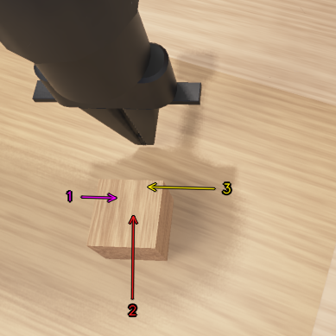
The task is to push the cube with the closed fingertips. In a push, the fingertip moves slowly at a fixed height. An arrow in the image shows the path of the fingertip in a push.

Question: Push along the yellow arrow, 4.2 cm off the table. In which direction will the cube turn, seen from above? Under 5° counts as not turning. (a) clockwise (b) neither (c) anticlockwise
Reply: c

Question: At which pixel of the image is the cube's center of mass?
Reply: (133, 220)

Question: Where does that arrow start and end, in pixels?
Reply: From (214, 188) to (148, 186)
